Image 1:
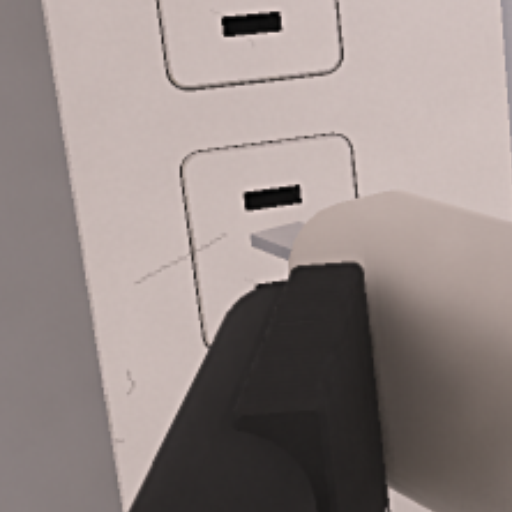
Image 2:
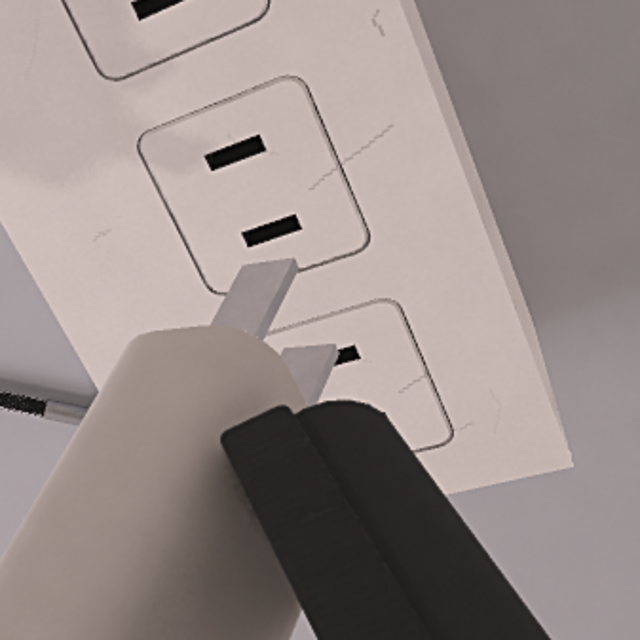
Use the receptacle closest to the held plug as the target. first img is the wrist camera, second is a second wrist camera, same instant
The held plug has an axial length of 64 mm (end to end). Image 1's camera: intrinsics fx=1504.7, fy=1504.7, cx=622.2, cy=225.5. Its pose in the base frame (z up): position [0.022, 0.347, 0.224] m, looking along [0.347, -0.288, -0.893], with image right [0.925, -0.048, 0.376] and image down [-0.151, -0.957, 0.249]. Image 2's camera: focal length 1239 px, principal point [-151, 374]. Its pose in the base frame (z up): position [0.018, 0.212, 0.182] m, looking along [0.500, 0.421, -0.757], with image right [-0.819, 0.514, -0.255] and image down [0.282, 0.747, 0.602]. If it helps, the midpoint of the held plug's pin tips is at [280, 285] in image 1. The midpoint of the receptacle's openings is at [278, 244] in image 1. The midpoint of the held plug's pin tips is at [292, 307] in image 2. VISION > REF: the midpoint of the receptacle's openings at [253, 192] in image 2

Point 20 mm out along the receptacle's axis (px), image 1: [306, 287]
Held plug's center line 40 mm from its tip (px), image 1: [486, 371]
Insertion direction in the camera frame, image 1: [-0.38, -0.25, 0.89]
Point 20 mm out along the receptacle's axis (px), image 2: [252, 274]
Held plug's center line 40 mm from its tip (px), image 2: [164, 567]
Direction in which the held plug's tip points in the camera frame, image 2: [0.51, -0.67, 0.55]
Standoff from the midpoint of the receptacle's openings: 25.5 mm
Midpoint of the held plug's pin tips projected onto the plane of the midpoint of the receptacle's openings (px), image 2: [289, 198]
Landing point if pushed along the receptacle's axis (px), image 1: [246, 230]

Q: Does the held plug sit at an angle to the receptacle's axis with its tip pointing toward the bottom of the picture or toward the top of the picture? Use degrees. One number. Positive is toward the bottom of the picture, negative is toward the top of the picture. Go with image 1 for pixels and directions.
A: 1

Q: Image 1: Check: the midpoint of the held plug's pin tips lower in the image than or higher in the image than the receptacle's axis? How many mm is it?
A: Higher, 2.4 mm

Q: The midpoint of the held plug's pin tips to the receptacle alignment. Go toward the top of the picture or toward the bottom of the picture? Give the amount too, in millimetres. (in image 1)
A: Down, 2.4 mm

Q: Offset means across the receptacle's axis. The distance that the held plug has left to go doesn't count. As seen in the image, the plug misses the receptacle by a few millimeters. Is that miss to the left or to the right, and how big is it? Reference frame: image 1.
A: To the left, 3.9 mm

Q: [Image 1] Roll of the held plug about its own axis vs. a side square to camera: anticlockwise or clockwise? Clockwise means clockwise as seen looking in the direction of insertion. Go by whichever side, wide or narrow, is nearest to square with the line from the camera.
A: Anticlockwise

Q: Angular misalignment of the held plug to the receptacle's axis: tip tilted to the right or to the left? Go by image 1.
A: Left

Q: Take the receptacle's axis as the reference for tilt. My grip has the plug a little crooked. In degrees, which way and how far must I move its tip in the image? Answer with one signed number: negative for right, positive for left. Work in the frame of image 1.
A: -19°
